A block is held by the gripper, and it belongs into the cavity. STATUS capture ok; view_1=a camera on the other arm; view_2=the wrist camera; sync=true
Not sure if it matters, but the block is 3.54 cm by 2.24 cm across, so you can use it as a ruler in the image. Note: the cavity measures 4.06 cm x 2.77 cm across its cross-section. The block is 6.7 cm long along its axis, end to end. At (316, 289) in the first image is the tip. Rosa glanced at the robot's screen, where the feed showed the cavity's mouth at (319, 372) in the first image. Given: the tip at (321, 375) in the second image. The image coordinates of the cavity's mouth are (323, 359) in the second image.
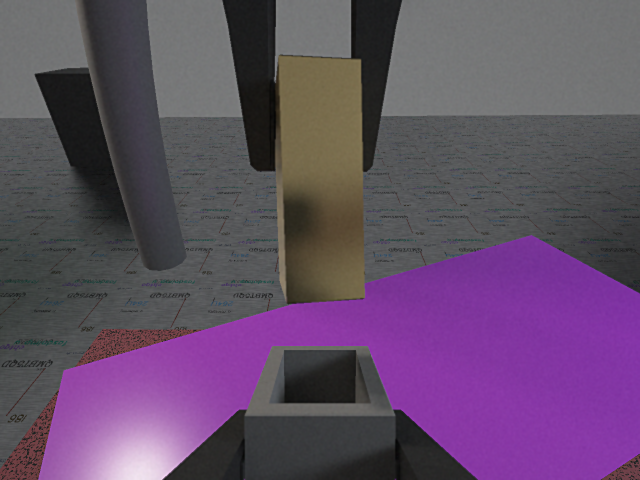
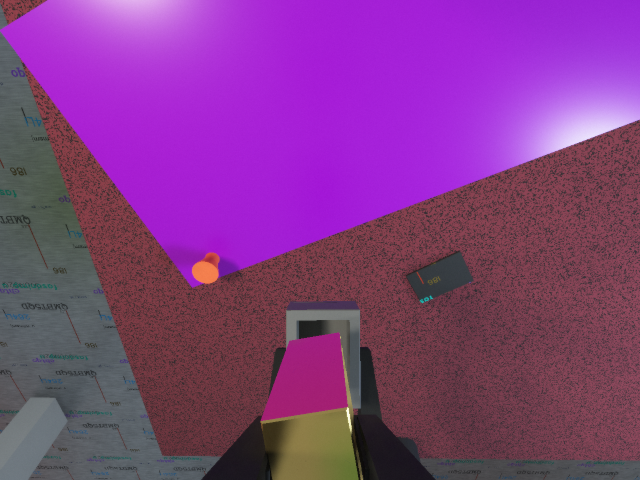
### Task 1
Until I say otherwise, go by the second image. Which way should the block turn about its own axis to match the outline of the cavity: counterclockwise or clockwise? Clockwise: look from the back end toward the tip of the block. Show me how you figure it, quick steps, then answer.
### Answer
Across its tip, its midline runs from (297, 379) to (345, 371)
Matched to the cavity, that would run from (297, 375) to (345, 375)
So it's rolled about 10° counterclockwise
Answer: clockwise

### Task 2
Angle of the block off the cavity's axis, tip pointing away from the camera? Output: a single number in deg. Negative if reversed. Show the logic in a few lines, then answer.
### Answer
If it were straight, the block would be seen about 21° from end-on
It's seen about 22° from end-on
Its back end leans 22 - 21 = 1° away from the camera, so its tip points towards the camera
Answer: -1

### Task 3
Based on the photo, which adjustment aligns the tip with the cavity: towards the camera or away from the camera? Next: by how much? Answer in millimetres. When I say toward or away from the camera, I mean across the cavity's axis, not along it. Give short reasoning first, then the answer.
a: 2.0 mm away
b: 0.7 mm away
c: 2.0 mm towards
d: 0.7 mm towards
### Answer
The second image: tip at (321, 375), cavity at (323, 359)
The first image: tip at (316, 289), cavity at (319, 372)
Let g be the gap along the axis, d the offset away from the second image's camera, and s the offset to the right in the second image
s ≈ -1.1 mm
In the second image it looks 6.7 mm out along the axis: 0.32 g + 0.95 d + 0.01 s = 6.7
In the first image it looks 25.6 mm out along the axis: 0.92 g - 0.39 d + 0.01 s = 25.6
Solving: g = 27.0 mm, d = -2.0 mm
Answer: a

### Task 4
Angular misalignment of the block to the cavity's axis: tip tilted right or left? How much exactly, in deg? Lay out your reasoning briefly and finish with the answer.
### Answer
Tip at (321, 375)
50 mm back along its center line: (318, 443)
If it were straight, that would be at (322, 438)
The difference has a component of 4.3 px left
At about 3.34 px/mm, that's 4.3 / 3.34 = 1.3 mm
Its back end leans asin(1.3 / 50) = 1° that way, so its tip points right
Answer: right, 1°

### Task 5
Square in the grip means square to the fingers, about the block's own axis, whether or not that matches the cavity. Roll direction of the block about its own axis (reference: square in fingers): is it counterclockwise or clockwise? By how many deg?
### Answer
counterclockwise, 10°

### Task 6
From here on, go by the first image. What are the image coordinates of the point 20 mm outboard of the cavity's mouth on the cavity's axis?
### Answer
(319, 311)

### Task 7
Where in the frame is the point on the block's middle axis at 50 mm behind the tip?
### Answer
(312, 135)

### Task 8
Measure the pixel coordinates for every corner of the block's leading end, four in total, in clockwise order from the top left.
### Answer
(281, 282), (337, 278), (362, 299), (288, 304)

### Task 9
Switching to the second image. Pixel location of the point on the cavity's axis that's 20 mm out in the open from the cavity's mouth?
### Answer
(323, 373)

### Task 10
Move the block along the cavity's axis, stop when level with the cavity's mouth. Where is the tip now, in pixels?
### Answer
(321, 355)

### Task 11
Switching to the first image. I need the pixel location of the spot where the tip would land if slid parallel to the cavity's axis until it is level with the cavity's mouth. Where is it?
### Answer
(316, 369)

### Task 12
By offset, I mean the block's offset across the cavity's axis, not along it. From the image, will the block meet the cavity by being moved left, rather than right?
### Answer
No

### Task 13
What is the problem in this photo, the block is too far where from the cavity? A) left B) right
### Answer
A

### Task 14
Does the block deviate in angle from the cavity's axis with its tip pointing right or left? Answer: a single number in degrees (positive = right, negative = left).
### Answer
+1
